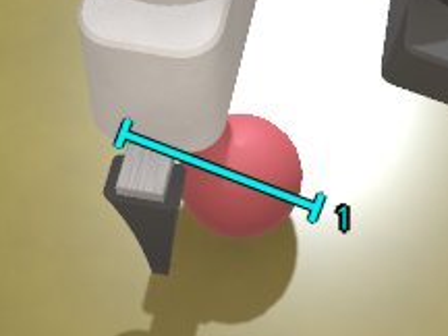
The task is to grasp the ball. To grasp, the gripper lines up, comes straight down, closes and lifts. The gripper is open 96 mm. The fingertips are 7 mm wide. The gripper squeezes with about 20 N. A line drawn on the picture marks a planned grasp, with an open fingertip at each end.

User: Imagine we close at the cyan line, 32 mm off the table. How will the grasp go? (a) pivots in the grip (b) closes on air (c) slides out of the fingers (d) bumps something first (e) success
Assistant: e
